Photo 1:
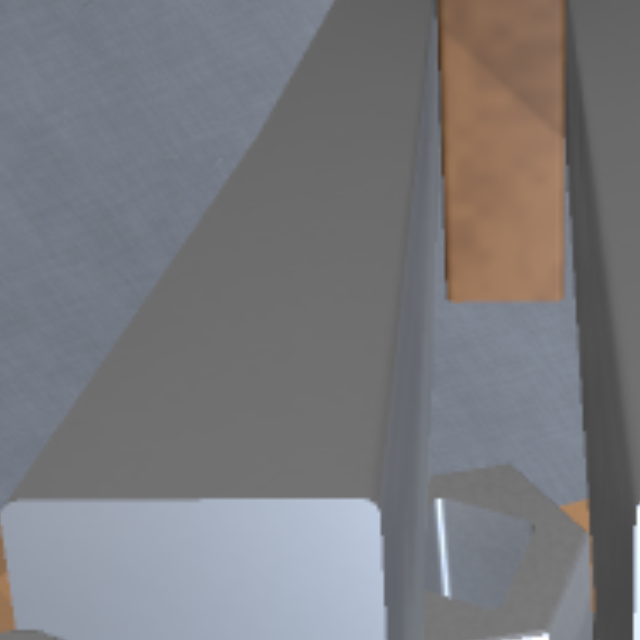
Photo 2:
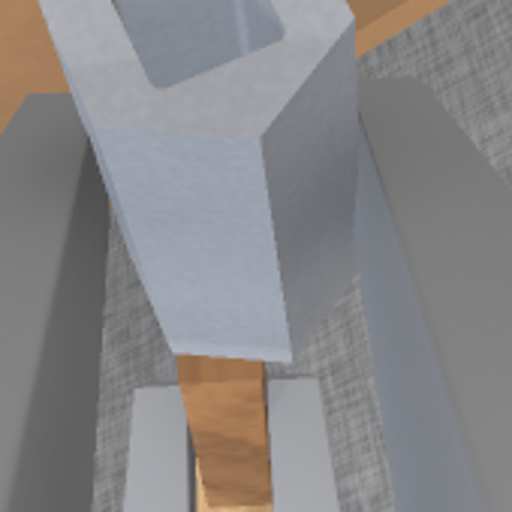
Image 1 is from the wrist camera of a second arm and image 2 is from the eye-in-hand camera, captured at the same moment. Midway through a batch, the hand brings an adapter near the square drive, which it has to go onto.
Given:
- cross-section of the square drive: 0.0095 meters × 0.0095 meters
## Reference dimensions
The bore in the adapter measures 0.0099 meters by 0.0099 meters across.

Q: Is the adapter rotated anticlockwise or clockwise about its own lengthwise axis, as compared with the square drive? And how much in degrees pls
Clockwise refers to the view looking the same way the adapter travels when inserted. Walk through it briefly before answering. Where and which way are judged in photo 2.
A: Across its leading end, its midline runs from [150, 301] to [335, 219]
Matched to the square drive, that would run from [143, 267] to [345, 253]
So it's rolled about 21° anticlockwise
Final answer: 21° anticlockwise
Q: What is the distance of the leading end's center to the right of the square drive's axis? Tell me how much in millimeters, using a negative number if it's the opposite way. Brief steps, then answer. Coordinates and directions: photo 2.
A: Leading end at [244, 260], square drive at [219, 340]
Gap along the axis ≈ 29.1 mm
Pushed straight on, it lands at [254, 365]
Its miss has a component of 31.5 px to the right
Scale that way ≈ 9.02 px/mm
Offset = 31.5 / 9.02 = 3.5 mm
Final answer: 3.5
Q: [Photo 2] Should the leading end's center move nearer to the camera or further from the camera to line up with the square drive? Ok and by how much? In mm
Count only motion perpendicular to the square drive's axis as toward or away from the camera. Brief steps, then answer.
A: Photo 2: leading end at [244, 260], square drive at [219, 340]
Photo 1: leading end at [466, 551], square drive at [504, 262]
Let g be the gap along the axis, d the offset away from photo 2's camera, and s the offset to the right in photo 2
s ≈ 3.5 mm
In photo 2 it looks 6.9 mm out along the axis: 0.35 g + 0.94 d - 0.03 s = 6.9
In photo 1 it looks 24.4 mm out along the axis: 0.77 g - 0.63 d - 0.05 s = 24.4
Solving: g = 29.1 mm, d = -3.4 mm
Final answer: 3.4 mm further
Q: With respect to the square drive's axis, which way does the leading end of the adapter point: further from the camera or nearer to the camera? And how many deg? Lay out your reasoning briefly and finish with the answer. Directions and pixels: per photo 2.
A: If it were straight, the adapter would be seen about 23° from end-on
It's seen about 23° from end-on
Its rear end leans 23 - 23 = 0°
Final answer: 0°
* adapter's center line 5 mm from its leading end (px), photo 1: [469, 592]
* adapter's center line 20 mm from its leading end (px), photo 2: [225, 167]
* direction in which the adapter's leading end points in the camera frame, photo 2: [0.08, 0.53, 0.84]
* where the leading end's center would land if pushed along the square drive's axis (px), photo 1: [458, 288]
